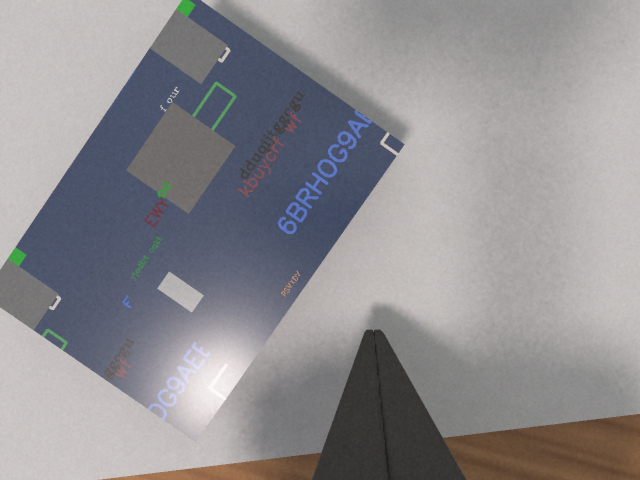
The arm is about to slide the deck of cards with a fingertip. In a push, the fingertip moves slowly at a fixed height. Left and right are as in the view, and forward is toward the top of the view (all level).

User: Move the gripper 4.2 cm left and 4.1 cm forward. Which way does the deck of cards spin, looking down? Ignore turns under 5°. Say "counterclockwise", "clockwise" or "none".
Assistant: counterclockwise
